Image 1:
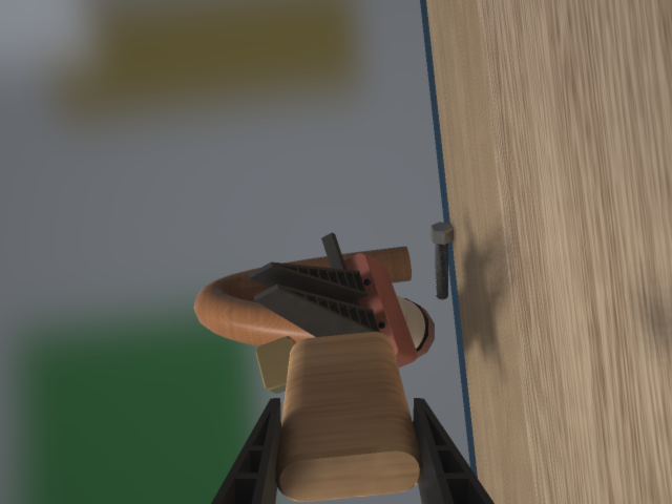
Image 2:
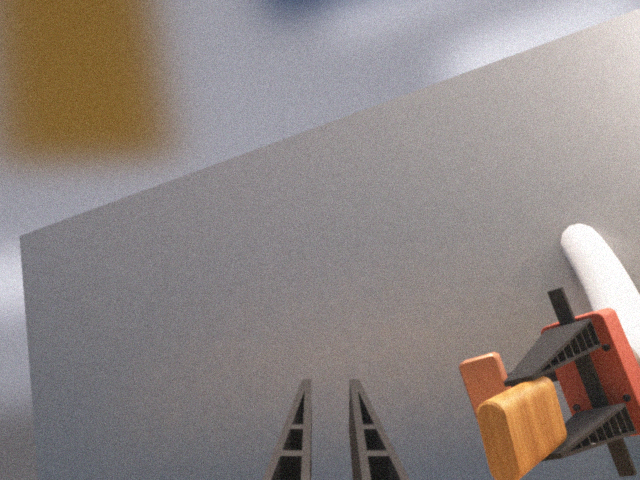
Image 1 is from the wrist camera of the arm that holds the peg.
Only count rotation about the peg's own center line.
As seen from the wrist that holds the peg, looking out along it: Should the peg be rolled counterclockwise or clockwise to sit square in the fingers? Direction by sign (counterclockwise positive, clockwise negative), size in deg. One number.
-6
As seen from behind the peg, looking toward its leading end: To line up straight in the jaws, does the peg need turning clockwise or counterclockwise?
Clockwise
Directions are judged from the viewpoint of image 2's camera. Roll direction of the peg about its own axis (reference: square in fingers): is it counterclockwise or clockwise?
Clockwise
